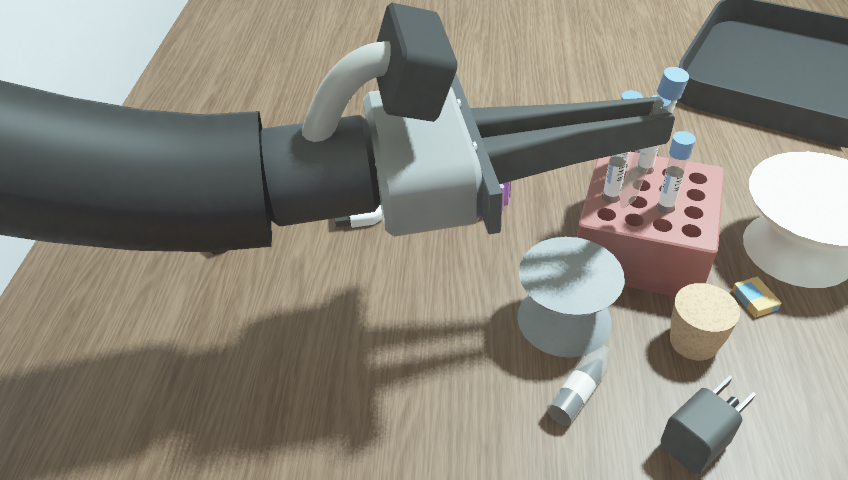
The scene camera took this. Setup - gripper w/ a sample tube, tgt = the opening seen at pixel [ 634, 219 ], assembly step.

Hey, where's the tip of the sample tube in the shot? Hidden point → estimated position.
[622, 206]
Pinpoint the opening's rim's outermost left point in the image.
[624, 217]
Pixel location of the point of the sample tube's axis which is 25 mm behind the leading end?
[636, 174]
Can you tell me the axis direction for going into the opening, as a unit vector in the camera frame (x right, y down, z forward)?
[0.05, 0.70, 0.71]
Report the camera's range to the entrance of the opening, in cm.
41.5 cm
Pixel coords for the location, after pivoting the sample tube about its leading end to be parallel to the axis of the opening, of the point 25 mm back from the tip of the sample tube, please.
[630, 171]
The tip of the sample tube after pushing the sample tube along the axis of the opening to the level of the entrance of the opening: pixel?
[619, 221]
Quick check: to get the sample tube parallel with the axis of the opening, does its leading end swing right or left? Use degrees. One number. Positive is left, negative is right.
-7
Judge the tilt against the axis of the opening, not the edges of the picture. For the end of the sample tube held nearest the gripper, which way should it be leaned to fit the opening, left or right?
left
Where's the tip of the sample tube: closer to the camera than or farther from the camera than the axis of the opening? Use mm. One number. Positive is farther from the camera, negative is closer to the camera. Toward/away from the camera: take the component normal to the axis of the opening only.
-4.0
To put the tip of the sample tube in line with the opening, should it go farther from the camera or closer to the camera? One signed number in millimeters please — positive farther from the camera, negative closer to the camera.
4.0
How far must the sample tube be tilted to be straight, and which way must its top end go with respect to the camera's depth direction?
2 degrees, top end away from the camera
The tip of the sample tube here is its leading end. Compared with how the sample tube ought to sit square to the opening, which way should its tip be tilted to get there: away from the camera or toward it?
Toward it
